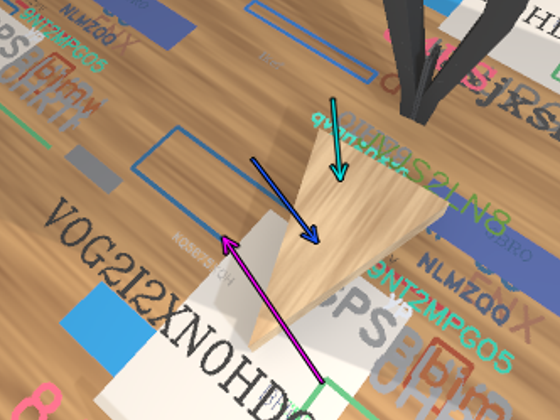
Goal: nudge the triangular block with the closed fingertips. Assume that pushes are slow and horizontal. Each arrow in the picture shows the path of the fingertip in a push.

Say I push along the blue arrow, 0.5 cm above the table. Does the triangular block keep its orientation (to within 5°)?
No.
